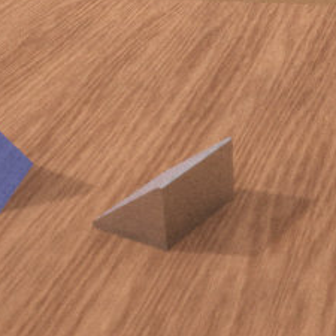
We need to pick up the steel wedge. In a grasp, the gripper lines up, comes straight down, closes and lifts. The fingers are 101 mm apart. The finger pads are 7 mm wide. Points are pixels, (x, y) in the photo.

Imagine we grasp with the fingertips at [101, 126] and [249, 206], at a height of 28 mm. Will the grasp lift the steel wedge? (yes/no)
no
